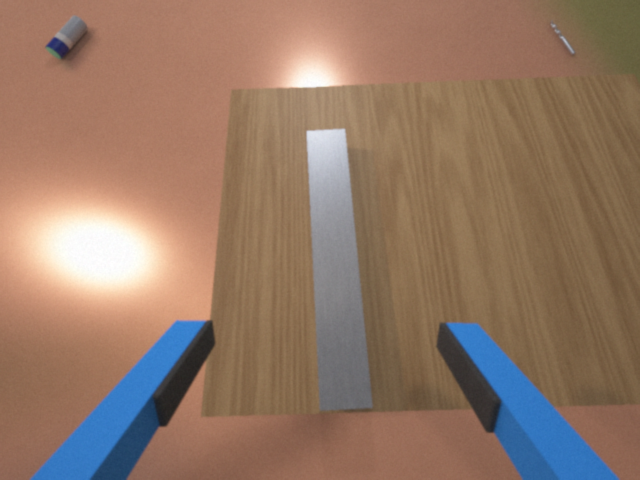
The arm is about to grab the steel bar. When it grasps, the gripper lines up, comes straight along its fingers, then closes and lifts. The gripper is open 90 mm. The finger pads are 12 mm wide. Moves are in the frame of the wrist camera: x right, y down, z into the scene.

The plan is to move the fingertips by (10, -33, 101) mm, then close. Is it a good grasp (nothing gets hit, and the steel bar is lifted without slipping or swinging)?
Yes

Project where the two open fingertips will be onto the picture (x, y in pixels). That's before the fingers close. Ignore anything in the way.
(278, 245) and (393, 246)

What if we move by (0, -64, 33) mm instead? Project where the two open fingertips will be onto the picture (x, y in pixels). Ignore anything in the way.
(238, 190) and (410, 190)
